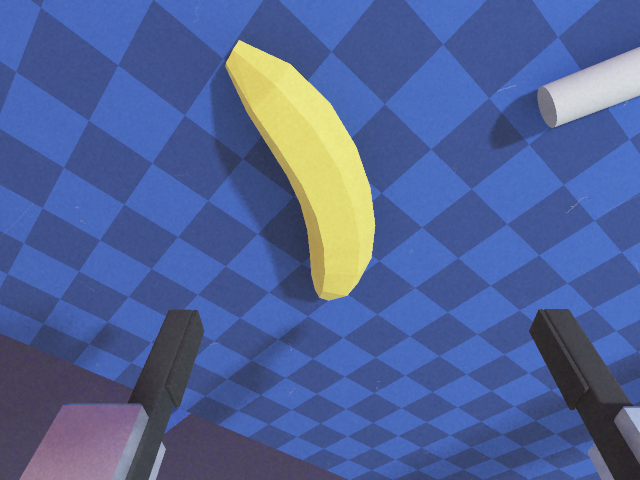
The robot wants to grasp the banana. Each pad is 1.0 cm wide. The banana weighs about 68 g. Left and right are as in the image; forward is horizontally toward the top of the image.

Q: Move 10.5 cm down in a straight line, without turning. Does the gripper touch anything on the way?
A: Yes.
